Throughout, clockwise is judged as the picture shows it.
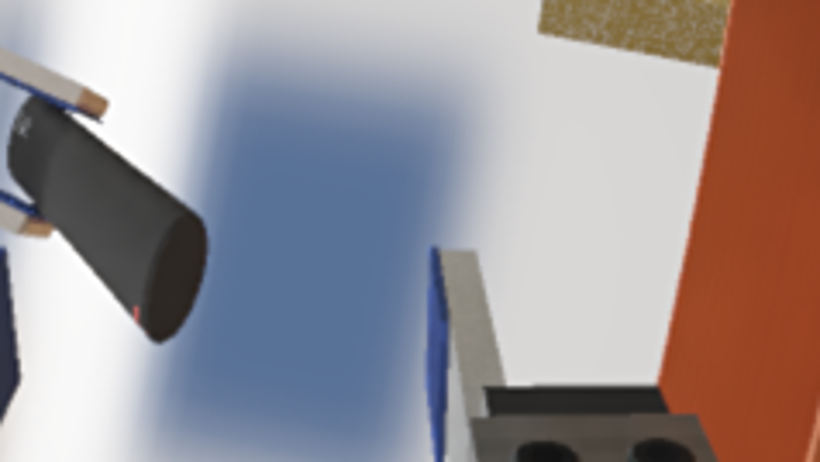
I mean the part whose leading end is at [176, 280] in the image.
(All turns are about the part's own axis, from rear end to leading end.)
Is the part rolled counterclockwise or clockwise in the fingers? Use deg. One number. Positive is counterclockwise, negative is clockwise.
11.4

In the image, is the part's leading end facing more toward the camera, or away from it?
toward

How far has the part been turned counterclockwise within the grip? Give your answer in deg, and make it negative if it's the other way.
11.4
